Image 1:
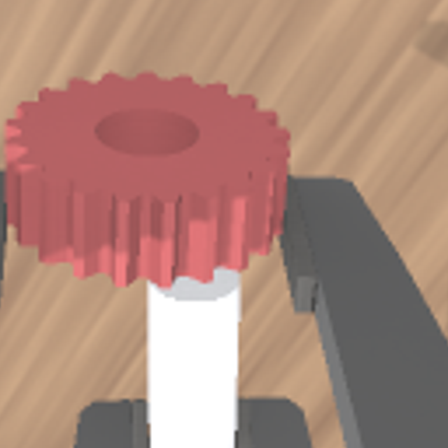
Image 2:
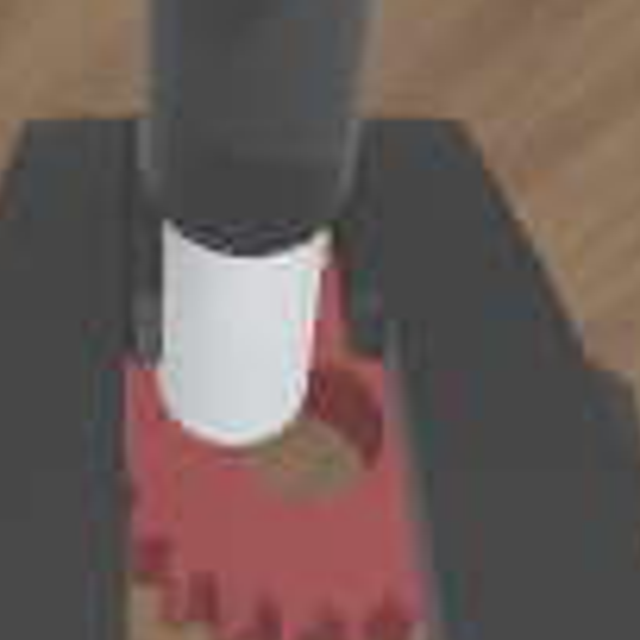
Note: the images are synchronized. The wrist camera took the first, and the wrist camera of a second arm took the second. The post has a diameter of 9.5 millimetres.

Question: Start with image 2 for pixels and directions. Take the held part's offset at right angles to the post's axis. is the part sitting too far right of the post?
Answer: yes

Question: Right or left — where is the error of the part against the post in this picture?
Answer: Right

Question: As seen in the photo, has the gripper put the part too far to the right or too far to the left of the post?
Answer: It has put it too far to the right.

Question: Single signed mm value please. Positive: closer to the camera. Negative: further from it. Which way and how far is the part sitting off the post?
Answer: -0.7

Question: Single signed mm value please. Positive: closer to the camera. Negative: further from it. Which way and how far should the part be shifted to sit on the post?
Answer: 0.7

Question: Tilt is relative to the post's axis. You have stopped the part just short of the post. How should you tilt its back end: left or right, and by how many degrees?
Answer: Right, 2.3°

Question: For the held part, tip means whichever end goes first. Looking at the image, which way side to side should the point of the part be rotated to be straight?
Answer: Left

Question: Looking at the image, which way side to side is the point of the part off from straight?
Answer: Right
